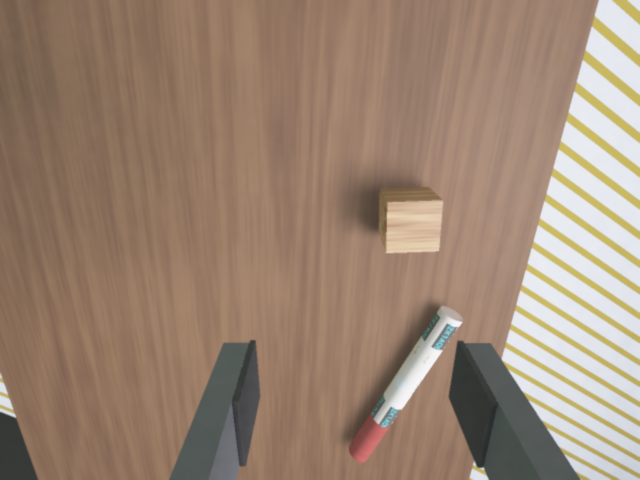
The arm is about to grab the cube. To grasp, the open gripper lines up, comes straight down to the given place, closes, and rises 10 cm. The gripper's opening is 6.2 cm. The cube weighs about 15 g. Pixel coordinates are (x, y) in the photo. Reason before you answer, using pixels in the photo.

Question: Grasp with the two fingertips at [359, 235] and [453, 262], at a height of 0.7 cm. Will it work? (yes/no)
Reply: Way in: clear.
The fingers overlap it by 2.2 cm from their tips.
They meet a corner or a slope.
That's too steep for friction to hold.
Answer: no
